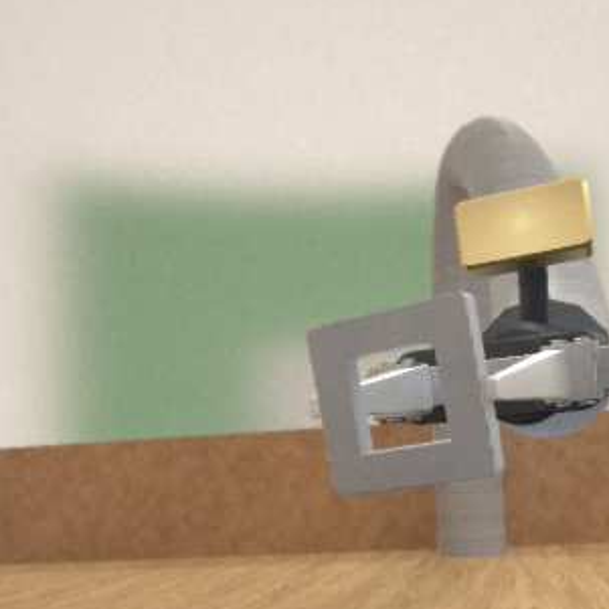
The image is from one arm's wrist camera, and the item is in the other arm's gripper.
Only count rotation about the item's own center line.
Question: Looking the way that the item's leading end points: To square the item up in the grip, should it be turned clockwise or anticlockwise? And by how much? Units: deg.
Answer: anticlockwise, 4°
